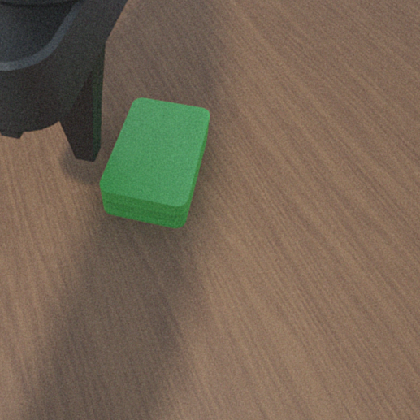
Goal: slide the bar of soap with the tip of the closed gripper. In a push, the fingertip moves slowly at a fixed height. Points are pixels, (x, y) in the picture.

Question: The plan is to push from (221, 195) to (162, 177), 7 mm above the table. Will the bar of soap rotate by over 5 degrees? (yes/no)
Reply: yes
